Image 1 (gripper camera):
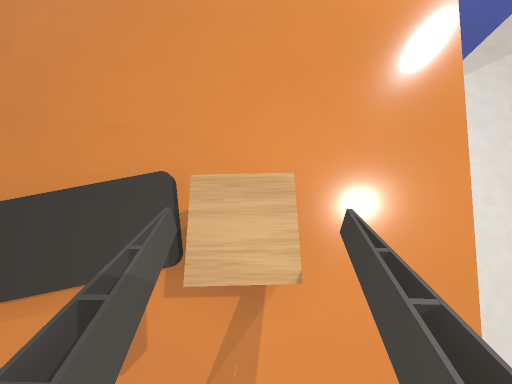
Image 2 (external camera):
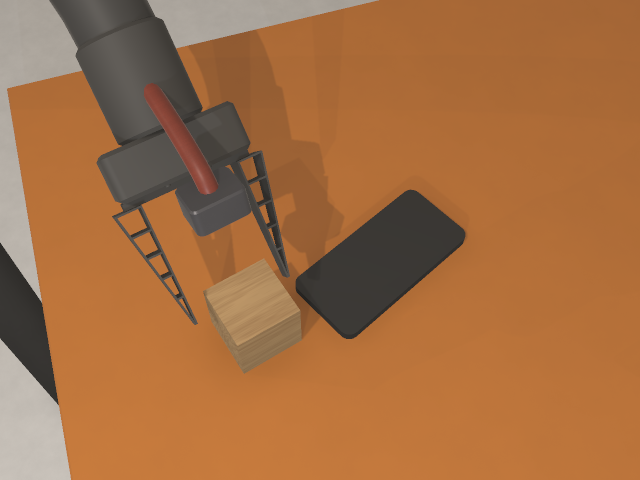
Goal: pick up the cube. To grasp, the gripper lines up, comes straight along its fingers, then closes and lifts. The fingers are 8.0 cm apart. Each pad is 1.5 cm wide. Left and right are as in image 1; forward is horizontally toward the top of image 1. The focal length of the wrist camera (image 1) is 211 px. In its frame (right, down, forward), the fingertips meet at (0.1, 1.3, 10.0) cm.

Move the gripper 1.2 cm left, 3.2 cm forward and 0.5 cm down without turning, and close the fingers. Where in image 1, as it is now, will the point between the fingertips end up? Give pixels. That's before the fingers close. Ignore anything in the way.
(236, 163)

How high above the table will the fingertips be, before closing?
6.6 cm

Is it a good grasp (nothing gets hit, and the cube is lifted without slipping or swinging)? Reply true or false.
false
